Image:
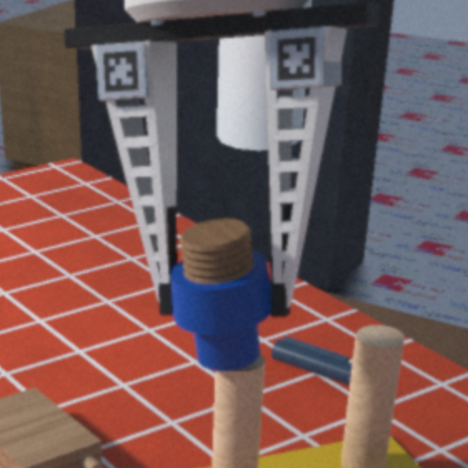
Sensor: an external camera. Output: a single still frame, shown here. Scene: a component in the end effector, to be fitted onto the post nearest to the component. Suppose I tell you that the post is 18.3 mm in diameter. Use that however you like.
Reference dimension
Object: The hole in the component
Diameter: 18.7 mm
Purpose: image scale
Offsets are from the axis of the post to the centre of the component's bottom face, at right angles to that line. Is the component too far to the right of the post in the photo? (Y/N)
N

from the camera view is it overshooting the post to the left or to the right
to the left

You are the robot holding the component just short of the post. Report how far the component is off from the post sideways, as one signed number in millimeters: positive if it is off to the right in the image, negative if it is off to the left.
-4.4 mm

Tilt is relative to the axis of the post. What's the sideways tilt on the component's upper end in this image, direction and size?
Left, 8°
